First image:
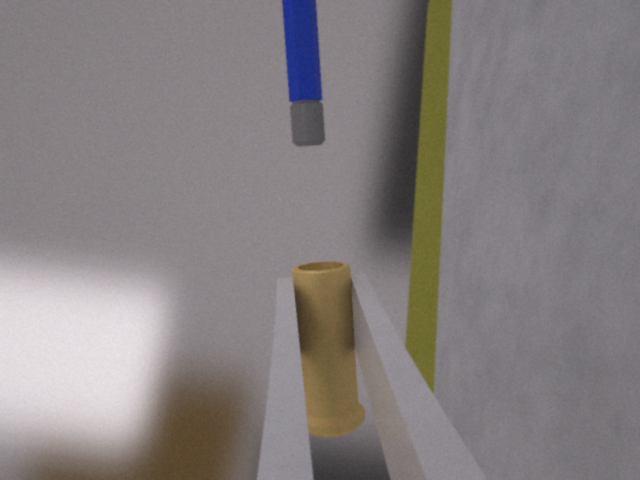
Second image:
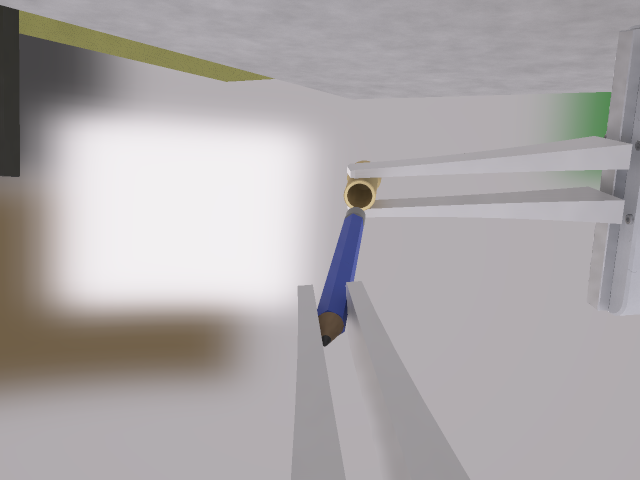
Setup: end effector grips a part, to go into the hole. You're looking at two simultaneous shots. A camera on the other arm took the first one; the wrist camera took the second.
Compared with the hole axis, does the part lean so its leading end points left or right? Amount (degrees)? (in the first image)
0°
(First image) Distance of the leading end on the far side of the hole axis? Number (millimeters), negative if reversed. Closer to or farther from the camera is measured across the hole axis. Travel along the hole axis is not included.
0
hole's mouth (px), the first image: (320, 266)
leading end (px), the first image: (309, 145)
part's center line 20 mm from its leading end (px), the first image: (303, 57)
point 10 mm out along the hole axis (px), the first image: (317, 225)
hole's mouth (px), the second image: (359, 195)
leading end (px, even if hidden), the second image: (355, 215)
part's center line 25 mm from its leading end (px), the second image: (351, 235)
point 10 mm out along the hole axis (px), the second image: (358, 201)
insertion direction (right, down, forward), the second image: [0.13, -0.32, 0.94]
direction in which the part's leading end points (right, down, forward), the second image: [0.13, -0.32, 0.94]
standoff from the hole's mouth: 29 mm
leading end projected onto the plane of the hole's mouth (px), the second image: (360, 197)
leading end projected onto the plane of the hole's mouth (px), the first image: (317, 266)
